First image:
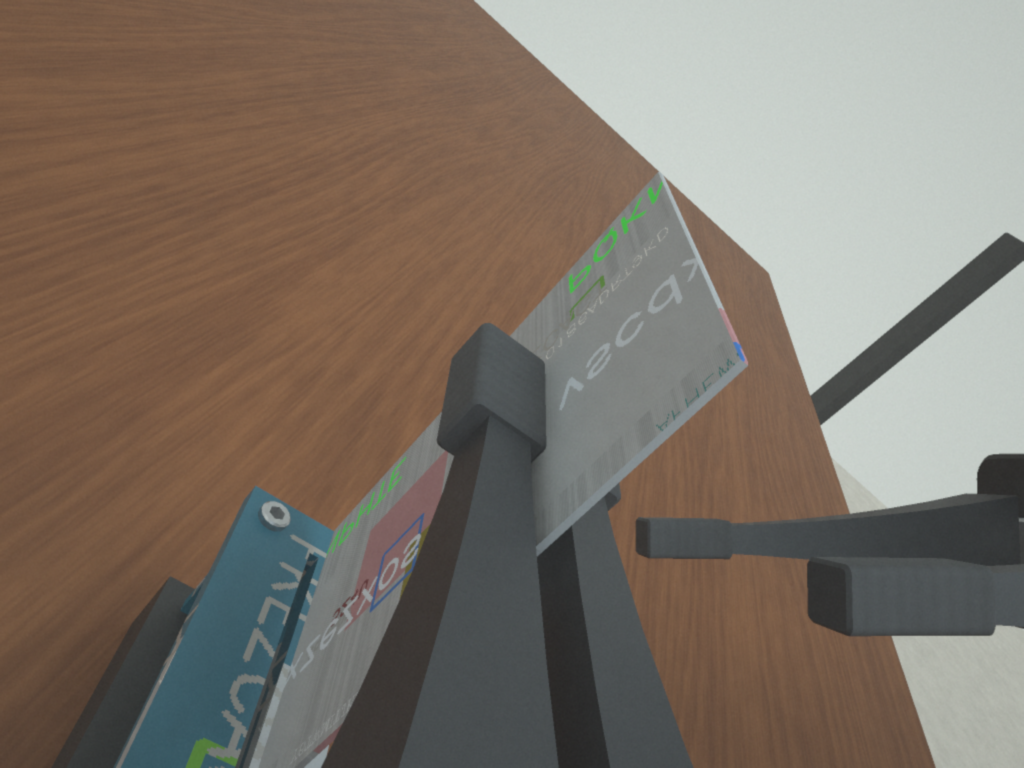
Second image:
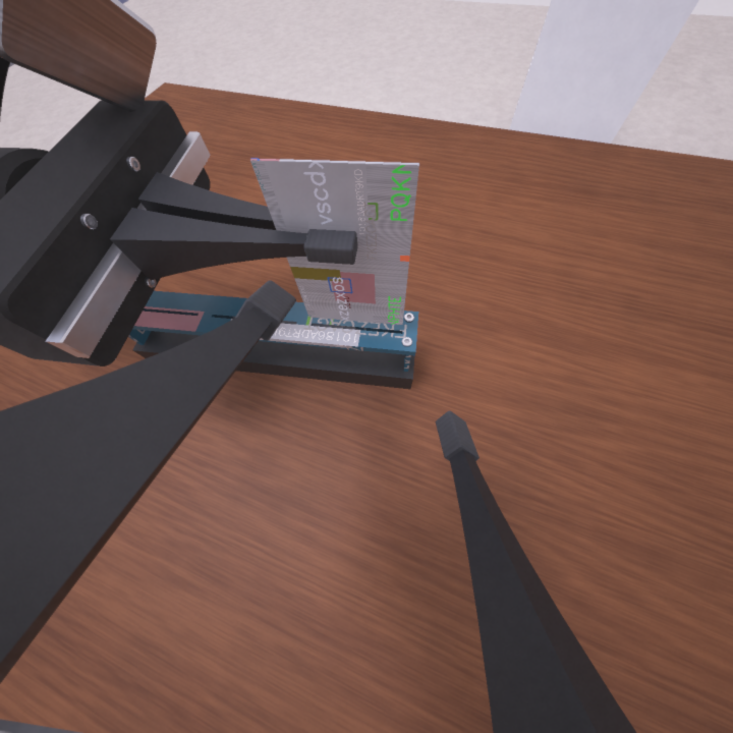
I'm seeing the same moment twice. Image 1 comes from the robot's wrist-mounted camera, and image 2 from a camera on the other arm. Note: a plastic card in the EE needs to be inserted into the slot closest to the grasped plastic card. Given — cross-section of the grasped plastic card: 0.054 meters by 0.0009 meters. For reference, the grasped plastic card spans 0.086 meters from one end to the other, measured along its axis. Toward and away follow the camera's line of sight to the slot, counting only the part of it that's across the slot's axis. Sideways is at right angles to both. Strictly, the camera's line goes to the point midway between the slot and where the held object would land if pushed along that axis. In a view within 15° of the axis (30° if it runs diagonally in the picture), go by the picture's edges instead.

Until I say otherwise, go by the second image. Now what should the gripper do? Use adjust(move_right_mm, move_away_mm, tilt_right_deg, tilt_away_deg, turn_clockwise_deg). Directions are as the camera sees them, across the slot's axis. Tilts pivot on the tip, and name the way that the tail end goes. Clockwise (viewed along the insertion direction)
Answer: adjust(-0.1, 0.0, 0, 0, 0)
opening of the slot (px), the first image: (273, 674)
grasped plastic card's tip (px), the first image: (299, 648)
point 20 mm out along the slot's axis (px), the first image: (341, 606)
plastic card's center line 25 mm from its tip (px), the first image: (388, 556)
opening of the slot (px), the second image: (356, 328)
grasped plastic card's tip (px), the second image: (355, 320)
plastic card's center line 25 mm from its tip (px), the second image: (351, 291)
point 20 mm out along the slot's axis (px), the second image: (353, 307)
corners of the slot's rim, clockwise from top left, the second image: (312, 323), (402, 330), (401, 333), (311, 325)
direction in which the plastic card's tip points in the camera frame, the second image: [0.05, 0.44, 0.90]
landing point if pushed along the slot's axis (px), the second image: (356, 328)
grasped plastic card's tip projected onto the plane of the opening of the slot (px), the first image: (273, 674)
